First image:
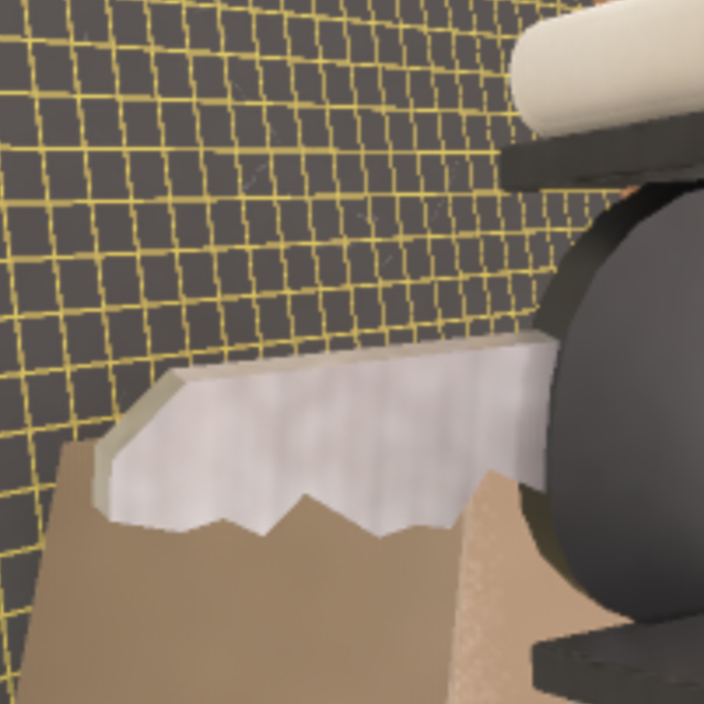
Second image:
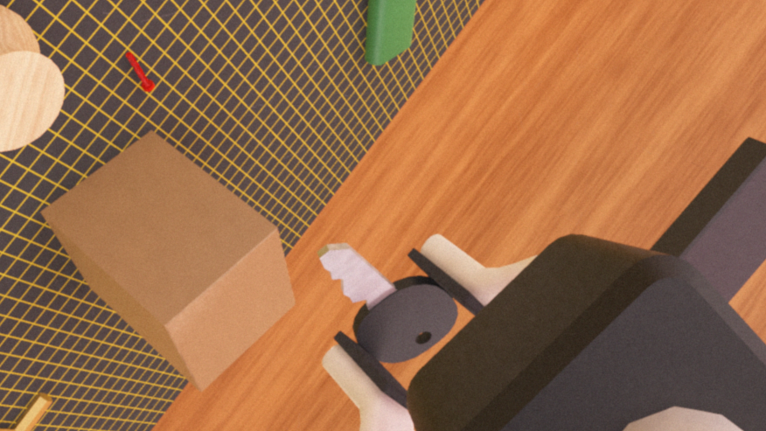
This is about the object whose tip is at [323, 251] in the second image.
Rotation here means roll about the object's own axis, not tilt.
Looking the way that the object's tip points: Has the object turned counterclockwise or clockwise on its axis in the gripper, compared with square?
Counterclockwise
